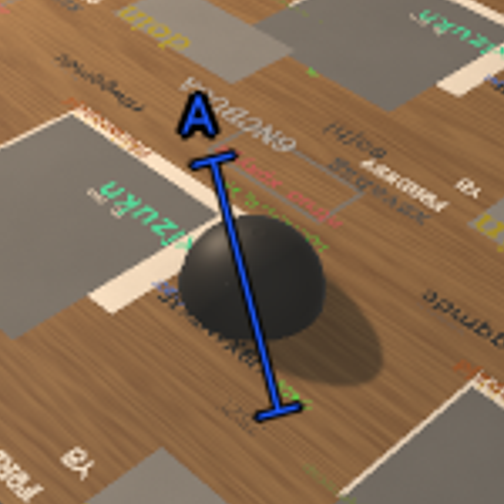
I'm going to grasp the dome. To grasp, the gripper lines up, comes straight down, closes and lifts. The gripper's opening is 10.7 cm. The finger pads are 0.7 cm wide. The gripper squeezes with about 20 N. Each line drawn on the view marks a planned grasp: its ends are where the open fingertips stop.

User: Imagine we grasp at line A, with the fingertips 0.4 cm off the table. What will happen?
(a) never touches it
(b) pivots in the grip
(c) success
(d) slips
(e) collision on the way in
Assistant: c
